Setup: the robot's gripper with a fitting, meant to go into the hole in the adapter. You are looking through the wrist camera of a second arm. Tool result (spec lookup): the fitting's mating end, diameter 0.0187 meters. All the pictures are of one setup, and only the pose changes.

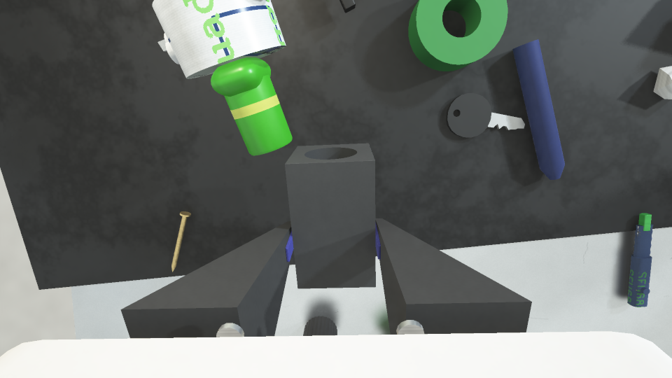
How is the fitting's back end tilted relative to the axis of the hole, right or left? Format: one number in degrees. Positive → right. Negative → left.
-15

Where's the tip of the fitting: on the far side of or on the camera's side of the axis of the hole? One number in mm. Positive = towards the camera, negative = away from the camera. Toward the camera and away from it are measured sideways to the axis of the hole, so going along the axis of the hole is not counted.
-8.6

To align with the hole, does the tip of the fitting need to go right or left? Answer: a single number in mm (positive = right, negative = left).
23.6

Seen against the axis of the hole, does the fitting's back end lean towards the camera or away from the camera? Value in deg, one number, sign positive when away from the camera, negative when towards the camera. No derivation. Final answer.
-1
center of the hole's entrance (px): (330, 153)
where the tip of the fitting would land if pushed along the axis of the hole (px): (272, 152)
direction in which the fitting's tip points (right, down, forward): [0.30, 0.88, 0.37]

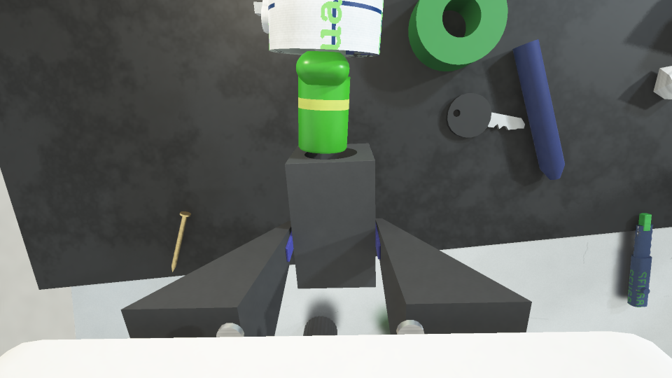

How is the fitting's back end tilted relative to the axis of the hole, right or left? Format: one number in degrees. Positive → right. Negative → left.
5

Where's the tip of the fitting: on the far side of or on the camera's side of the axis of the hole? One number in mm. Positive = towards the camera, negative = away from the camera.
1.9

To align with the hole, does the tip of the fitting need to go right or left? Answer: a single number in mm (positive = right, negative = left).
3.1

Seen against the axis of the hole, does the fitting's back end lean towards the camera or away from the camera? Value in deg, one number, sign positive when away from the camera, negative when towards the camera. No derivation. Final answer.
-1
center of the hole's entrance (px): (330, 153)
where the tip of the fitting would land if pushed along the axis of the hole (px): (323, 154)
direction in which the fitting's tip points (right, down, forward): [-0.04, 0.94, 0.34]

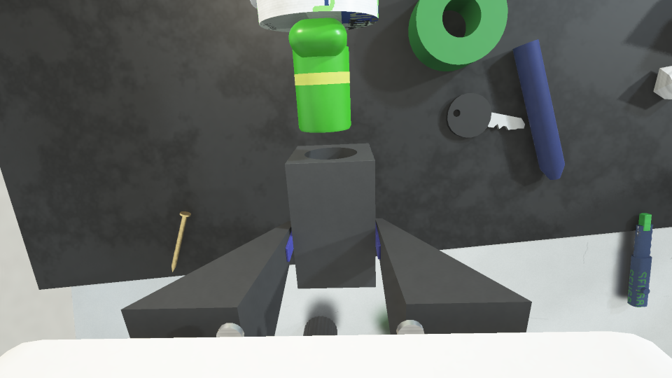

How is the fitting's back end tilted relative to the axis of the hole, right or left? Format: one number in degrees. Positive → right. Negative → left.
0

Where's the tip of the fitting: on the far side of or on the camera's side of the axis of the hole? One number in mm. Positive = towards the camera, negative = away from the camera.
8.3

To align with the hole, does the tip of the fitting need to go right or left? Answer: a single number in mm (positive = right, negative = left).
1.6

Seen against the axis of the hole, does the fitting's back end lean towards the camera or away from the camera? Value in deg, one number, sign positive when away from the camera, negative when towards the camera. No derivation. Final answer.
0
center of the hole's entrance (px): (330, 153)
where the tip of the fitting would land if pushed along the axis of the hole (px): (326, 158)
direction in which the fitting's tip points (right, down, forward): [0.05, 0.94, 0.33]

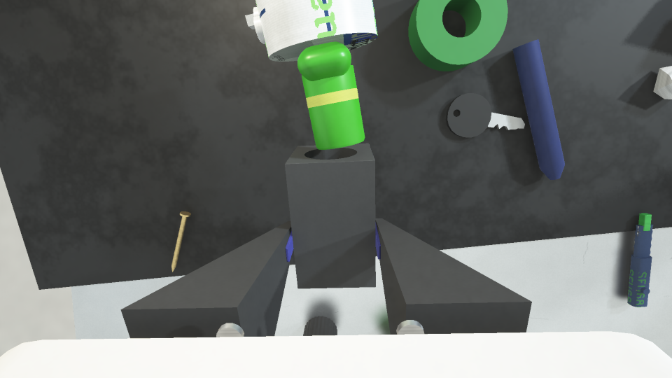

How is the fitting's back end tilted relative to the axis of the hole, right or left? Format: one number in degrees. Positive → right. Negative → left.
-8

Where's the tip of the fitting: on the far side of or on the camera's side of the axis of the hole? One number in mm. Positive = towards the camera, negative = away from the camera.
5.0

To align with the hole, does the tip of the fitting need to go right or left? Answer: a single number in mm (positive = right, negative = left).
-4.0

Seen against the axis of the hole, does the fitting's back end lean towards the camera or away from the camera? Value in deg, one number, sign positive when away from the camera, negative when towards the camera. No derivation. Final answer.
4
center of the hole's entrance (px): (330, 153)
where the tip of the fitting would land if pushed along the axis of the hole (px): (341, 155)
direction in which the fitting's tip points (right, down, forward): [0.19, 0.95, 0.26]

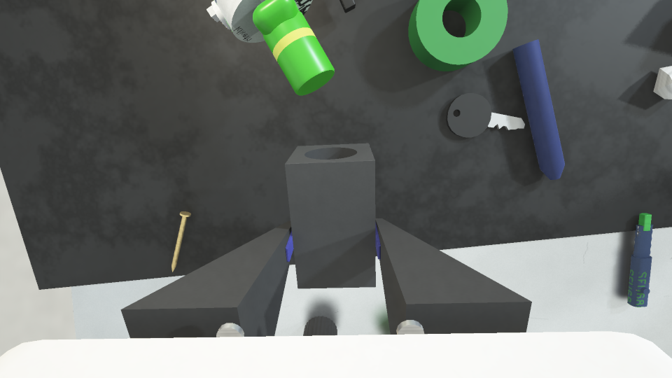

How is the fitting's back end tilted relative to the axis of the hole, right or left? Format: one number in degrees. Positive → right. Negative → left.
-27

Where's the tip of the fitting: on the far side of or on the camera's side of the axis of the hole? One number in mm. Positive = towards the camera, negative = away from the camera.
-14.7

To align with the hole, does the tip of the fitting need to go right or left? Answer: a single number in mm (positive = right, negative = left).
4.4

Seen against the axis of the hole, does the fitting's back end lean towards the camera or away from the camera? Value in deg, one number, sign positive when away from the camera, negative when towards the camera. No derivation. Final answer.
19
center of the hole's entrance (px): (330, 153)
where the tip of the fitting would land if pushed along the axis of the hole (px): (320, 146)
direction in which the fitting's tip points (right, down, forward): [0.50, 0.86, 0.02]

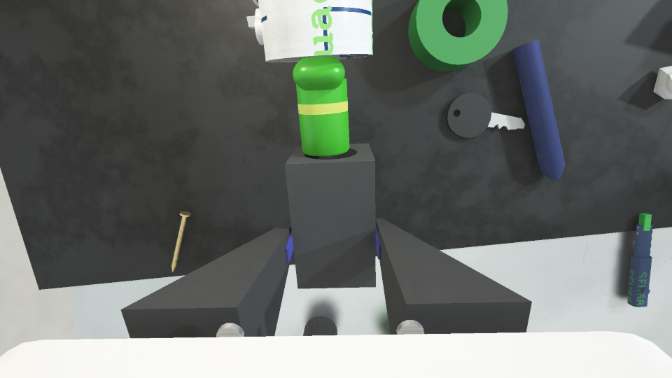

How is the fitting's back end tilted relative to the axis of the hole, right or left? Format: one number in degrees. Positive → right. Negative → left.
-1

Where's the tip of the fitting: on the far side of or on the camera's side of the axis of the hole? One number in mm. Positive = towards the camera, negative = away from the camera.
-0.5

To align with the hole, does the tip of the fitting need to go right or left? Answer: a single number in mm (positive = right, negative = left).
1.8

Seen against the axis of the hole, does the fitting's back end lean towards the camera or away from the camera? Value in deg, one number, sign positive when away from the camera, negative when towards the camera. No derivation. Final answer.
-1
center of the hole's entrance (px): (330, 153)
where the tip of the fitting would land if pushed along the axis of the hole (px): (326, 152)
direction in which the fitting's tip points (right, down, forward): [0.06, 0.94, 0.34]

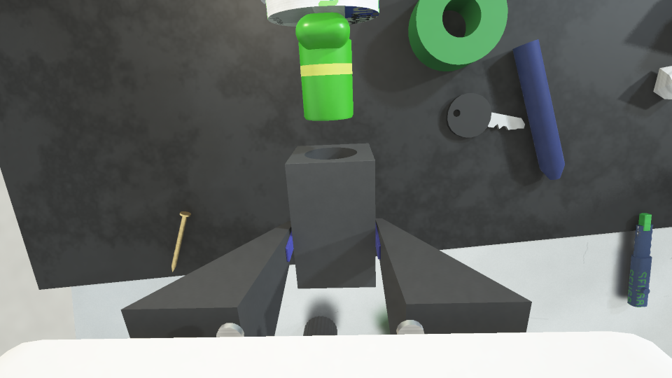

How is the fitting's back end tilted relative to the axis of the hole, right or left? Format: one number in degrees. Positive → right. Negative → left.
0

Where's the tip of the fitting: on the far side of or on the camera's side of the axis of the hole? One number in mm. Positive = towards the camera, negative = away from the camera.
0.0

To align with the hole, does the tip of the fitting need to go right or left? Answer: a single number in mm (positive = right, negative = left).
0.0

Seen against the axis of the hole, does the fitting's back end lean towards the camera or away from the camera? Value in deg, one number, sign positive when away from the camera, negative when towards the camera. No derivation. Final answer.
0
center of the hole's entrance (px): (330, 153)
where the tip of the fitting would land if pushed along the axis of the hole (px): (330, 153)
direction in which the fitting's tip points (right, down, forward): [0.05, 0.94, 0.33]

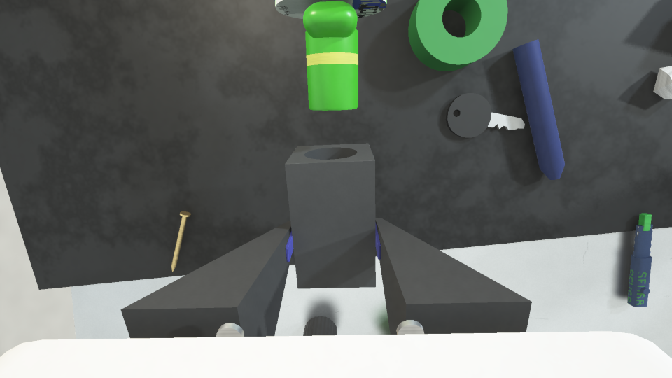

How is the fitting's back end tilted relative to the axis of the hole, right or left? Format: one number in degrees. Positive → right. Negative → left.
1

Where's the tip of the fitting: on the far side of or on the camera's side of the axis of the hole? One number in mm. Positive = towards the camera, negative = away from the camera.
-0.5

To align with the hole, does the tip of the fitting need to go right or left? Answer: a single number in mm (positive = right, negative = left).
-1.9

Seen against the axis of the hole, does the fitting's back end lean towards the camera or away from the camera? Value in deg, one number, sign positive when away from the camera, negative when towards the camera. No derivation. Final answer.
2
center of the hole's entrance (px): (330, 153)
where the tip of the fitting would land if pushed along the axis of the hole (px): (335, 152)
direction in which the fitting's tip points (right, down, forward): [0.02, 0.95, 0.30]
